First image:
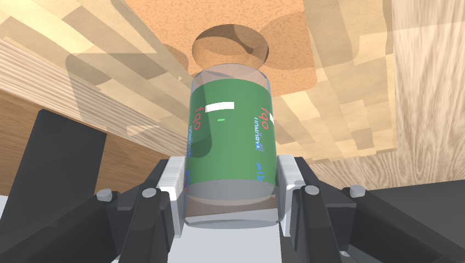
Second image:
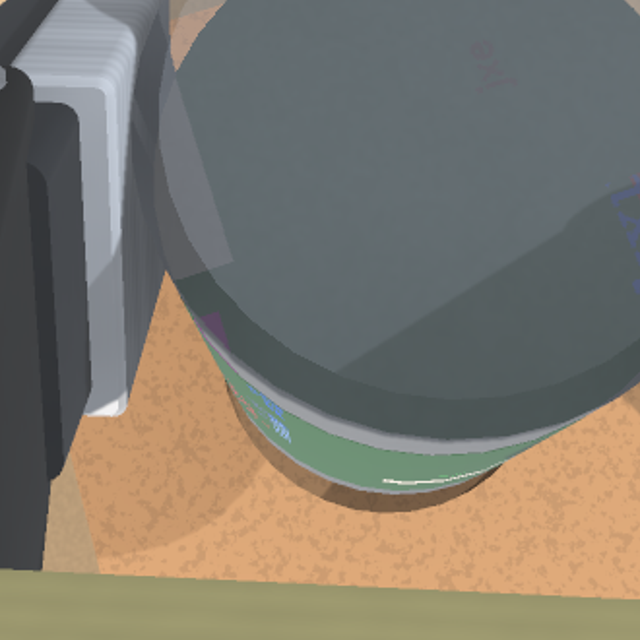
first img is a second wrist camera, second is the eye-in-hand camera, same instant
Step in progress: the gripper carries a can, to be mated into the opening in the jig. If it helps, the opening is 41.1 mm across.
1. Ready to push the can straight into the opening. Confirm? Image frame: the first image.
Yes. It's lined up and straight, so guide it straight in.

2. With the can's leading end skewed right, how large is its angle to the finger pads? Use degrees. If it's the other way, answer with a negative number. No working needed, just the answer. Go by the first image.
0
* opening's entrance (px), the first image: [230, 54]
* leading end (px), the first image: [230, 86]
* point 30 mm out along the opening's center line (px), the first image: [230, 102]
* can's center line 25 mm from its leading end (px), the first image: [231, 131]
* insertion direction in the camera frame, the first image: [-0.01, -0.90, 0.43]
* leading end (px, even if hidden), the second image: [392, 307]
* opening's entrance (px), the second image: [384, 340]
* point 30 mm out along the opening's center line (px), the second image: [397, 292]
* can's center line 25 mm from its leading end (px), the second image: [406, 256]
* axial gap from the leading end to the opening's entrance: 20.5 mm
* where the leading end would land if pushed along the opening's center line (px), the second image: [384, 338]
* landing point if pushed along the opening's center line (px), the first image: [230, 54]
